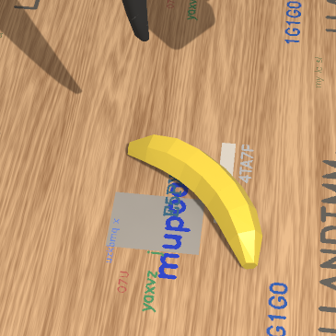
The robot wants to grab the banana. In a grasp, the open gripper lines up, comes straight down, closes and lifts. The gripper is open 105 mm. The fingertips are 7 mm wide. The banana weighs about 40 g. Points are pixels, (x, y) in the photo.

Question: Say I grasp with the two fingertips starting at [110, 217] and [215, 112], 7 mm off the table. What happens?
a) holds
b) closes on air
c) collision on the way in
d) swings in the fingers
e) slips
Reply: a
